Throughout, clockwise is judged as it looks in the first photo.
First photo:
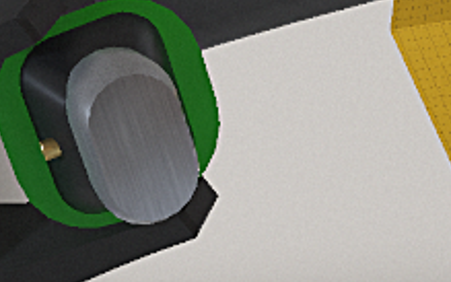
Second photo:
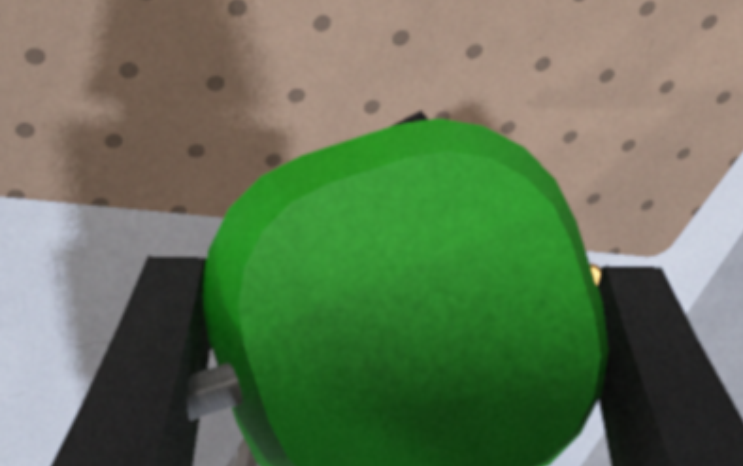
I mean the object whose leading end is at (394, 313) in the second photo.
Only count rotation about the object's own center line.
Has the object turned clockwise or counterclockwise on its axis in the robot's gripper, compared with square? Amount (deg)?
Clockwise, 19°

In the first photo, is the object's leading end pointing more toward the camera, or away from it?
Toward
